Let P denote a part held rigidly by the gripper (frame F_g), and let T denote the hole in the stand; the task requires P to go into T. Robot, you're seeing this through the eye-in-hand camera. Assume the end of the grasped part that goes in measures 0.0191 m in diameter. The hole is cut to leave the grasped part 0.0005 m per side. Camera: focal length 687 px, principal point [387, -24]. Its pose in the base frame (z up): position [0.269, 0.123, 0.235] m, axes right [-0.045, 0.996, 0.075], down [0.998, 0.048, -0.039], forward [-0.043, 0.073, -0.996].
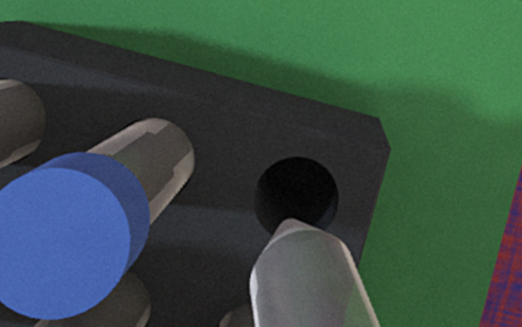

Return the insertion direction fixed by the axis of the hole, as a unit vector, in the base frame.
[0.00, 0.00, -1.00]
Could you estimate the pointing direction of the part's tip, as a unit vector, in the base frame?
[-0.20, -0.21, -0.96]
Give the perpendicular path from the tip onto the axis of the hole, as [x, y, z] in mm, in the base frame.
[-0.2, 0.1, 0.0]
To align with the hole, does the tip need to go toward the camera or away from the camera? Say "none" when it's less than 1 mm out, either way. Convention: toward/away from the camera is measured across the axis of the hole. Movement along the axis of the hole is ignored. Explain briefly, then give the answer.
Tip at [289, 229], hole at [296, 199]
Gap along the axis ≈ 21.1 mm
Pushed straight in, it lands at [295, 200]
Its miss has a component of 1.1 px away from the camera
Scale that way ≈ 4.28 px/mm
Offset = 1.1 / 4.28 = 0.3 mm
Answer: none
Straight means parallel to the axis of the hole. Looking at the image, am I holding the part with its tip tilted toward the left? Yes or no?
Yes
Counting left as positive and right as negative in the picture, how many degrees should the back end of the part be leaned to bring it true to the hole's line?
14°
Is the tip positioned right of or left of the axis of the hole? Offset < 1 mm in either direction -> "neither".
neither
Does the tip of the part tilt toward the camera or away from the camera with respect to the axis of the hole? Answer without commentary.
toward
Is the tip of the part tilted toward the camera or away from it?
toward
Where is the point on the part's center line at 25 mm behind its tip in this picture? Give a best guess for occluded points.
[310, 304]
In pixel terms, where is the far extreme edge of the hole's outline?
[287, 241]
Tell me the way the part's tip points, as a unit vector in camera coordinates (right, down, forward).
[-0.28, -0.17, 0.95]
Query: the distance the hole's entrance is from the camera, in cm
17.3 cm
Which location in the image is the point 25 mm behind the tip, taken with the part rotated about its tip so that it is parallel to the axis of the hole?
[279, 277]
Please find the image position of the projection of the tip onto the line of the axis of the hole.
[290, 228]
